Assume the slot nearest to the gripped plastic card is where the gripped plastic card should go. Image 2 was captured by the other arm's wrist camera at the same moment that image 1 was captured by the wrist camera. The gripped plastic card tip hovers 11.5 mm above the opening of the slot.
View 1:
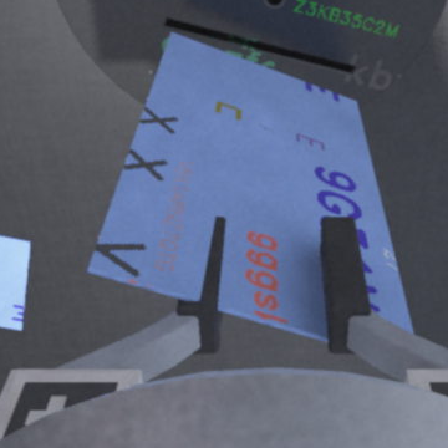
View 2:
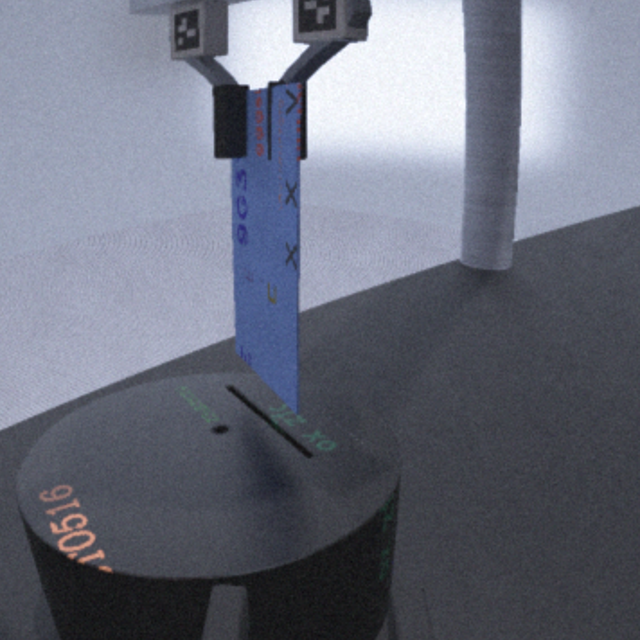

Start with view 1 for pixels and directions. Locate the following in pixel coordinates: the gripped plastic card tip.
[266, 68]
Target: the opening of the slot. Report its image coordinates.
[260, 47]
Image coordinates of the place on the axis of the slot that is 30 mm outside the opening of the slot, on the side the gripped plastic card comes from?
[256, 94]
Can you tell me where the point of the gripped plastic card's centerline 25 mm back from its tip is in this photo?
[265, 115]
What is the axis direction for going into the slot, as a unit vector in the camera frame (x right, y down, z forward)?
[0.01, -0.44, 0.90]
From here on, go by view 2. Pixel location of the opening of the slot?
[266, 417]
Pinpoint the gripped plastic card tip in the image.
[264, 380]
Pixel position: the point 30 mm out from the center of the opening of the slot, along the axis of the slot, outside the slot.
[262, 325]
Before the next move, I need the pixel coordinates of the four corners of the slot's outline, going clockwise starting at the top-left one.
[225, 386], [231, 385], [315, 455], [308, 457]
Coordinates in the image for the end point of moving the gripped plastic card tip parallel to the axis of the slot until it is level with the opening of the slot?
[265, 413]
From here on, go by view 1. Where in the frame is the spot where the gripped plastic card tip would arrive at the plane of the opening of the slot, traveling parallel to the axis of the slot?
[266, 51]
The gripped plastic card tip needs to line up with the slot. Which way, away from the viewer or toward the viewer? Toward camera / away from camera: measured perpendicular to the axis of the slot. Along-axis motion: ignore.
Toward
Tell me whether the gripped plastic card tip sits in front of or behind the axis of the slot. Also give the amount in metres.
Behind, 0.001 m
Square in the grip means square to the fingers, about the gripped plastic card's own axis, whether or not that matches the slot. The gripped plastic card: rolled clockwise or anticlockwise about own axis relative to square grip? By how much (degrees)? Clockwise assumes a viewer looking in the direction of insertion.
Clockwise, 23°
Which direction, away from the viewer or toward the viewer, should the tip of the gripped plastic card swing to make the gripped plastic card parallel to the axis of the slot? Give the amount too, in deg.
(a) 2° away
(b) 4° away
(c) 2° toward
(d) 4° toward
a
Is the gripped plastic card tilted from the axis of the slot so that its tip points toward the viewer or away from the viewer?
Toward
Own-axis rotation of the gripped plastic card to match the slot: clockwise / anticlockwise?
Anticlockwise
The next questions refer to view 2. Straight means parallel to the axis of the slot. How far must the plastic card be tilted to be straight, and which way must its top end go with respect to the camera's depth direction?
2 degrees, top end toward the camera
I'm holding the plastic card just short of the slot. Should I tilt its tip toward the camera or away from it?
Away from the camera.
